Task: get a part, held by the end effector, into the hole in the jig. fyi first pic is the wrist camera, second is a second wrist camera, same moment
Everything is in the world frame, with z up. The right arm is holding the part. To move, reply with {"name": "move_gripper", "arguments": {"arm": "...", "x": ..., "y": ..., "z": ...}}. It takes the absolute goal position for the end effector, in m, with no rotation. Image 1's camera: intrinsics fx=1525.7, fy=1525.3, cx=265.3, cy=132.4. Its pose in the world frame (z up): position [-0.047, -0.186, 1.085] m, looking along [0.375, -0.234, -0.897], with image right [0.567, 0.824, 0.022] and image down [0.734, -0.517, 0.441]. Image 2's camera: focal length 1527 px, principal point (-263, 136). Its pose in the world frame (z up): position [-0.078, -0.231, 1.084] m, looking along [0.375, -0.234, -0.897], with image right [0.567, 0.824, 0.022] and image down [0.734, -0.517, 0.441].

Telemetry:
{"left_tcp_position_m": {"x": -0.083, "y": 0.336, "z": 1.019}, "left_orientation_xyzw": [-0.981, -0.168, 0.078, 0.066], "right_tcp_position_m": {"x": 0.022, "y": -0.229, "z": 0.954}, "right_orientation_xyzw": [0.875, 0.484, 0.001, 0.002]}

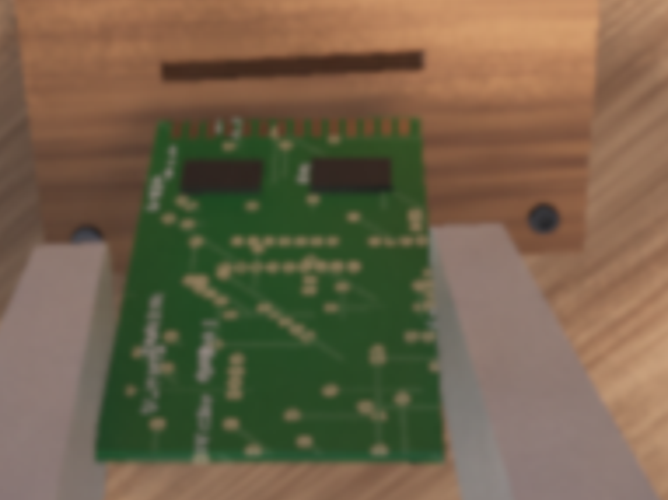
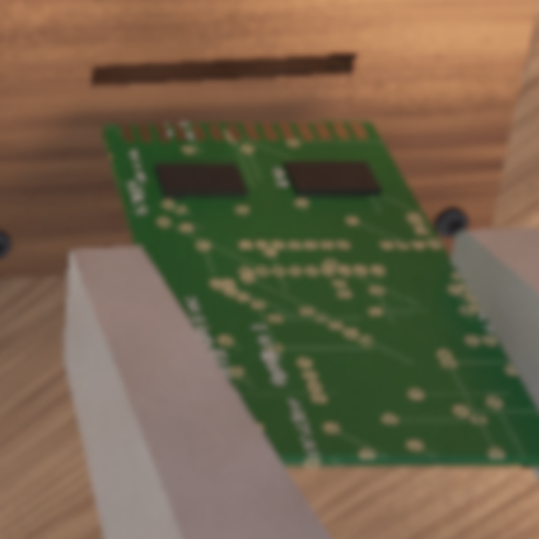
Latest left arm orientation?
[-0.981, -0.168, 0.078, 0.066]
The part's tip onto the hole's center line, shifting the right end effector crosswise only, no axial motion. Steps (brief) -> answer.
Now at {"x": 0.022, "y": -0.229, "z": 0.954}
Move by {"x": -0.002, "y": 0.003, "z": 0.000}
x: 0.022 - 0.002 = 0.020
y: -0.229 + 0.003 = -0.226
z: 0.954 + 0.000 = 0.954
Answer: {"name": "move_gripper", "arguments": {"arm": "right", "x": 0.020, "y": -0.226, "z": 0.954}}
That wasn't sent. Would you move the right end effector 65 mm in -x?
{"name": "move_gripper", "arguments": {"arm": "right", "x": -0.043, "y": -0.229, "z": 0.954}}
